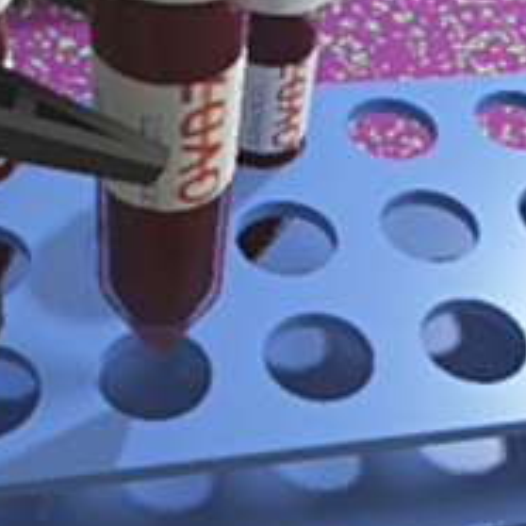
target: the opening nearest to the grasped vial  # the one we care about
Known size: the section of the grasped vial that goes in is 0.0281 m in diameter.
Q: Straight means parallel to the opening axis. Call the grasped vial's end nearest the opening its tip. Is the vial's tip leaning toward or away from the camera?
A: It's leaning away from the camera.

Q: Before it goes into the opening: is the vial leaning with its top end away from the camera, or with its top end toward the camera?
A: toward

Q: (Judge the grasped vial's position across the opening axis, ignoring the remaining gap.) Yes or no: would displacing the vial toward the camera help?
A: No

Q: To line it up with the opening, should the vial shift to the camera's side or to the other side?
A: the other side
